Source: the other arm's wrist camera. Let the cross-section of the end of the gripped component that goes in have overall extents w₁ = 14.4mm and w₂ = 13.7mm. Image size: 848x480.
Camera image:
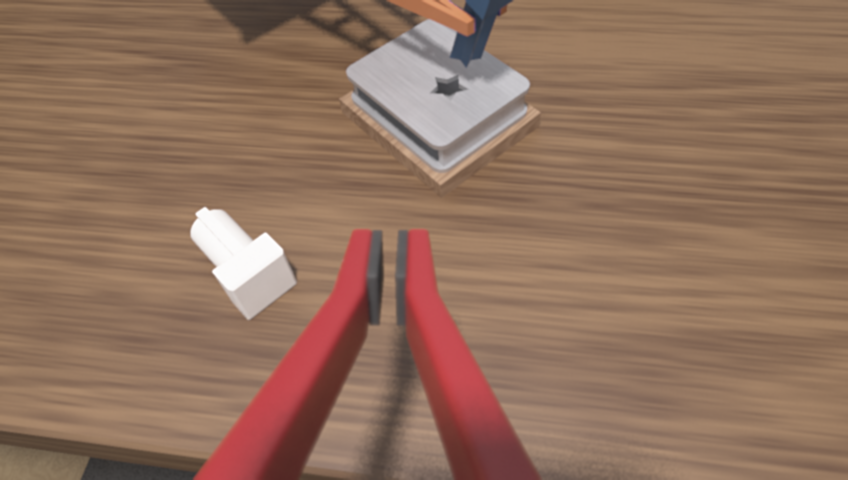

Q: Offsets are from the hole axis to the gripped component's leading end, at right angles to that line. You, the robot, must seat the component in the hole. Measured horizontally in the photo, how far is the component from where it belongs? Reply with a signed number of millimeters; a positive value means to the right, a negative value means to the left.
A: +7.7 mm

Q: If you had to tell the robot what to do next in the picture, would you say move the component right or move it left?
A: I'd say move it left.

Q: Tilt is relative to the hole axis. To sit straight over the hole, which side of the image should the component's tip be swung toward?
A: Right

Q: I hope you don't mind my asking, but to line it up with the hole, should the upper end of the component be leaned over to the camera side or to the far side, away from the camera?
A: Far side

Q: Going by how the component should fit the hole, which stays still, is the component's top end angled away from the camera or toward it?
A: The top end is angled 15 degrees toward the camera.

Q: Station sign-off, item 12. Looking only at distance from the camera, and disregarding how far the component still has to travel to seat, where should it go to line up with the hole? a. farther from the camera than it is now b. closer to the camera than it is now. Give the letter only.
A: b

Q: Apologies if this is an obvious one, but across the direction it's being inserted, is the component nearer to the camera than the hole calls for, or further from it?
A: further

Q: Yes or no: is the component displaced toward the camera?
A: No
